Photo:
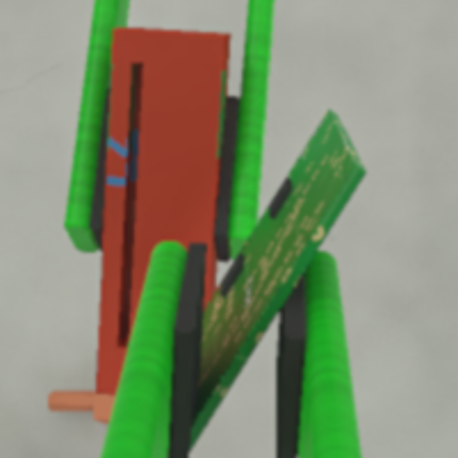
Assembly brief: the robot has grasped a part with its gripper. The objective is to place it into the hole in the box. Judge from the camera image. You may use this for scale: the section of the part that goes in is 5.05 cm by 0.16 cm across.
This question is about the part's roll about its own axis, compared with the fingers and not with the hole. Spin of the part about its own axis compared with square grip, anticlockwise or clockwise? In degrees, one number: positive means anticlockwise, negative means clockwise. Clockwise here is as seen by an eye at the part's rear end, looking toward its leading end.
-28
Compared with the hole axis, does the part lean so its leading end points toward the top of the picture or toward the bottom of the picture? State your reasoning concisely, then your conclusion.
Leading end at (251, 241)
50 mm back along its center line: (248, 327)
If it were straight, that would be at (232, 317)
The difference has a component of 10.4 px toward the bottom of the picture
At about 7.85 px/mm, that's 10.4 / 7.85 = 1.3 mm
Its rear end leans asin(1.3 / 50) = 1° that way, so its leading end points toward the top of the picture
So: Up
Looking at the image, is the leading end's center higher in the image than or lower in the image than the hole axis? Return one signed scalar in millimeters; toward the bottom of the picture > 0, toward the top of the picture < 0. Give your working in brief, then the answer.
Leading end at (251, 241), hole at (130, 206)
Gap along the axis ≈ 14.6 mm
Pushed straight in, it lands at (255, 225)
Its miss has a component of 17.6 px toward the bottom of the picture
Scale that way ≈ 5.61 px/mm
Offset = 17.6 / 5.61 = 3.1 mm
So: 3.1
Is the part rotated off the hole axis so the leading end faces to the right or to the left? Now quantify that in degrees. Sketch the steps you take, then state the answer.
Leading end at (251, 241)
50 mm back along its center line: (248, 327)
If it were straight, that would be at (232, 317)
The difference has a component of 15.3 px to the right
At about 8.01 px/mm, that's 15.3 / 8.01 = 1.9 mm
Its rear end leans asin(1.9 / 50) = 2° that way, so its leading end points to the left
So: Left, 2°
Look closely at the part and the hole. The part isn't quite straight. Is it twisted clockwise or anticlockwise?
clockwise
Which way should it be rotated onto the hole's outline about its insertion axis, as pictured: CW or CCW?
CCW
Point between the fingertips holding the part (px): (241, 305)
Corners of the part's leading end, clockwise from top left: (326, 111), (335, 116), (178, 367), (170, 362)
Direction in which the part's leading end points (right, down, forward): [0.00, -0.13, 0.99]
